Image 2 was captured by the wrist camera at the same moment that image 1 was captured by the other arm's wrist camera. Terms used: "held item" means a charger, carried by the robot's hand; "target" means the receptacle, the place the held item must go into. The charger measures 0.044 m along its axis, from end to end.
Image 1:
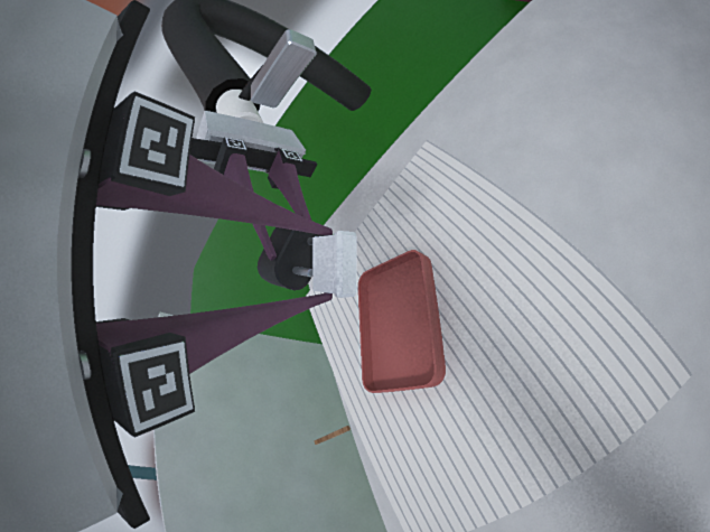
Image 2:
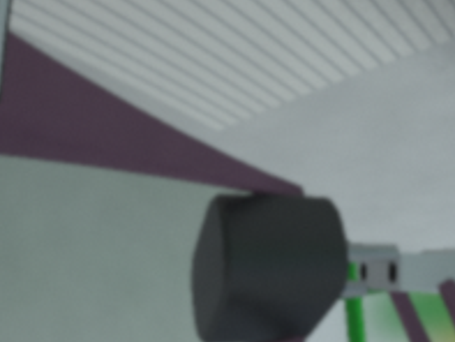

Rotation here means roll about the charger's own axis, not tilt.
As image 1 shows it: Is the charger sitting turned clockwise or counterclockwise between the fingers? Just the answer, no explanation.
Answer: clockwise

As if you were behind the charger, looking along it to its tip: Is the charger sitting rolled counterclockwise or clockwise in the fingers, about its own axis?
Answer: counterclockwise

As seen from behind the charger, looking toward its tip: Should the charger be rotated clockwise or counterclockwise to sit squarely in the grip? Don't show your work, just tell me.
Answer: clockwise
